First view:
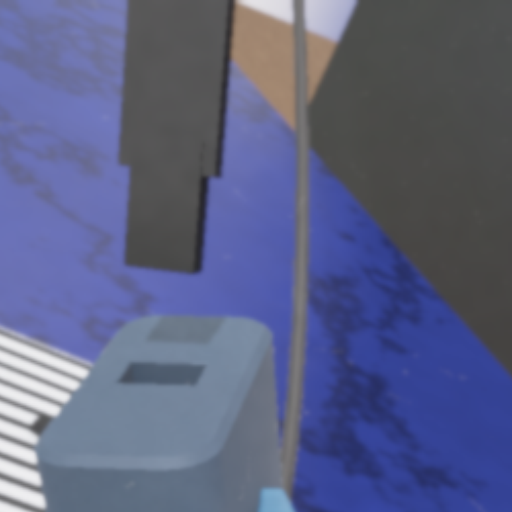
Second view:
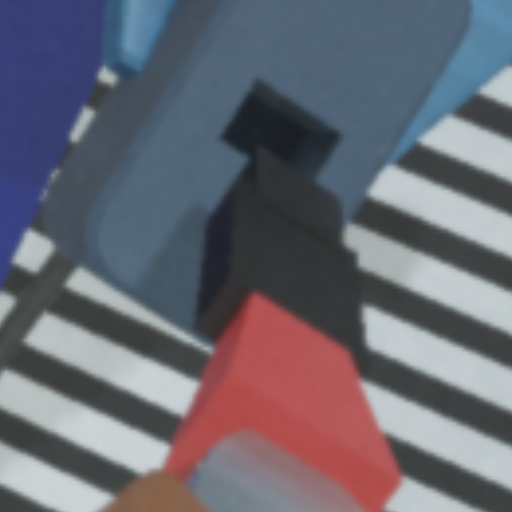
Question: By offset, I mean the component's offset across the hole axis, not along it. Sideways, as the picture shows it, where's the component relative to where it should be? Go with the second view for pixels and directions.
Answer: Too far left

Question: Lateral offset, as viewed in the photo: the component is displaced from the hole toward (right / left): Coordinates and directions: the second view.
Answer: Left

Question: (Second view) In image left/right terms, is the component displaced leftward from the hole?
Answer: Yes

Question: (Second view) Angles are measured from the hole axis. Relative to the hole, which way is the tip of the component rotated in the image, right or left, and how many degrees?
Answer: Right, 15 degrees

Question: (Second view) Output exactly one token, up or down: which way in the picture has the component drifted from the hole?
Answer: down

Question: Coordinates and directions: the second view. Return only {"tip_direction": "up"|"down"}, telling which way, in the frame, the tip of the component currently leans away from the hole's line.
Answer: {"tip_direction": "up"}

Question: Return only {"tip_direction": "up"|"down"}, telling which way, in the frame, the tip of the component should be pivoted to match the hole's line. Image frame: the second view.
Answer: {"tip_direction": "down"}

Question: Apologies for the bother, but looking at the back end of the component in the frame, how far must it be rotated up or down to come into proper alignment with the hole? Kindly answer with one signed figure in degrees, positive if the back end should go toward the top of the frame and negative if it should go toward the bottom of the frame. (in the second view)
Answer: +12°
